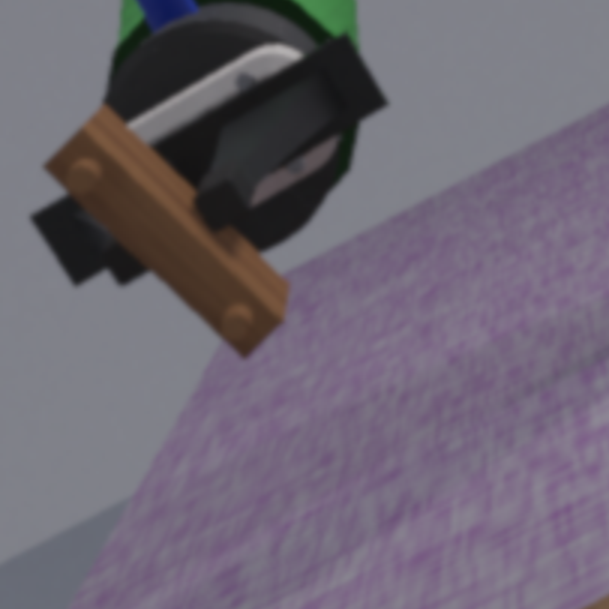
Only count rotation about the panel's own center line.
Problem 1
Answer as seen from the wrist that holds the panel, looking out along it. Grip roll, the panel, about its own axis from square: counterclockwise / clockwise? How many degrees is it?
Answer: Clockwise, 14.2 degrees

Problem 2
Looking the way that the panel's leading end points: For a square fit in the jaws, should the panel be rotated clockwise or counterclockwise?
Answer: Counterclockwise

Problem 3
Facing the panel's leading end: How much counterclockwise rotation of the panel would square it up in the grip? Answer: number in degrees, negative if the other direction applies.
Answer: -14.2

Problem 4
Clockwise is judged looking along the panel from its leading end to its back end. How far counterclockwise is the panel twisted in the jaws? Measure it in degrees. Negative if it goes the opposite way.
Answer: +14.2
